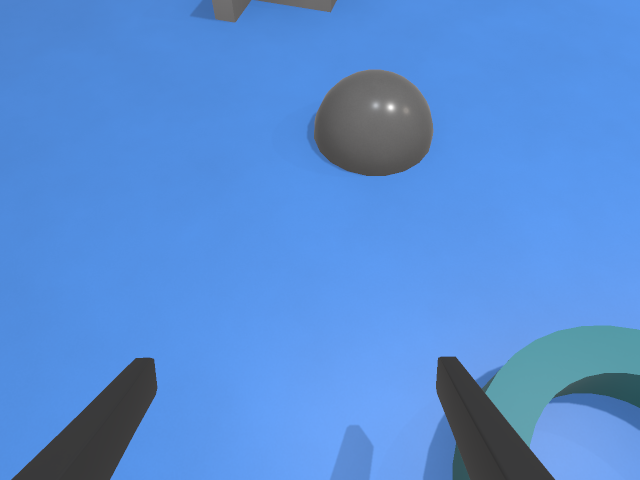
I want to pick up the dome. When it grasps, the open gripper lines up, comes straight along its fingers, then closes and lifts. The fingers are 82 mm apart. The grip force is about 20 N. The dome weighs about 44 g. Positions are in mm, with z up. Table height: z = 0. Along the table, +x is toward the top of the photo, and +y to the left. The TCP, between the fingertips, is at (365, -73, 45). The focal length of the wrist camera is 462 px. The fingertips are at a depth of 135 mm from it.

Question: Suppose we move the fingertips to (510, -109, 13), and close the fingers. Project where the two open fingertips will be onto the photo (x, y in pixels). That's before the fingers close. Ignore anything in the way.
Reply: (298, 121) and (454, 120)

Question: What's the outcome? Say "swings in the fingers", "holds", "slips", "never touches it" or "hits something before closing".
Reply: holds
